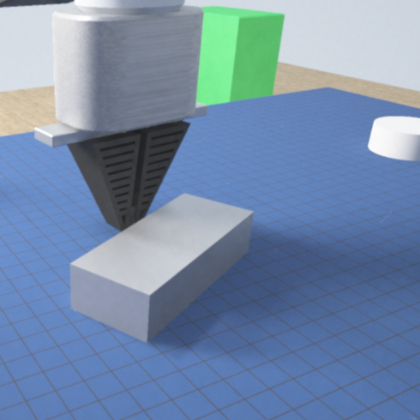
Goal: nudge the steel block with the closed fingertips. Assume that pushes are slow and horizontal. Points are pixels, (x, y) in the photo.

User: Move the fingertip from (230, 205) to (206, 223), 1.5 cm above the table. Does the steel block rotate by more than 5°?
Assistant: No
